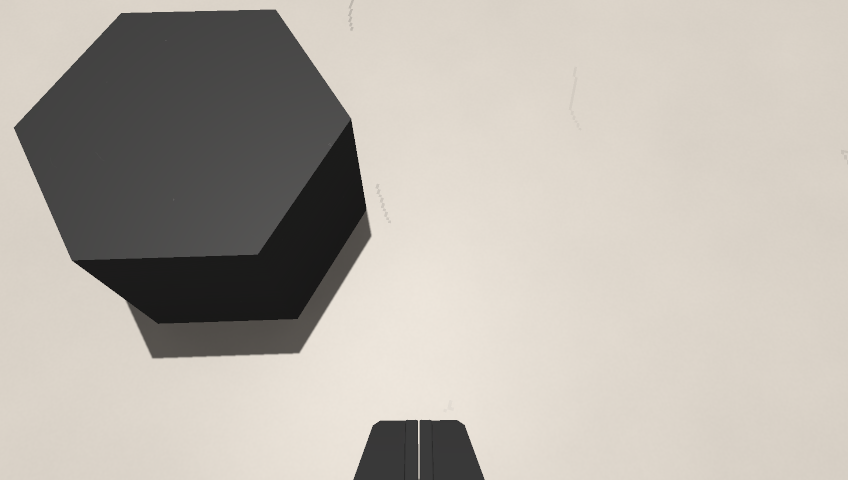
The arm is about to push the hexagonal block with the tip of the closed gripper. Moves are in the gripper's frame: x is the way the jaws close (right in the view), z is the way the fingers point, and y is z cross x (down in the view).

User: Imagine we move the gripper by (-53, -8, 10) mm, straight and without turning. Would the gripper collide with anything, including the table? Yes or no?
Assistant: No

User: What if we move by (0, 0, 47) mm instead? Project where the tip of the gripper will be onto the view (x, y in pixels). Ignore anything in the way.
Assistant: (418, 287)
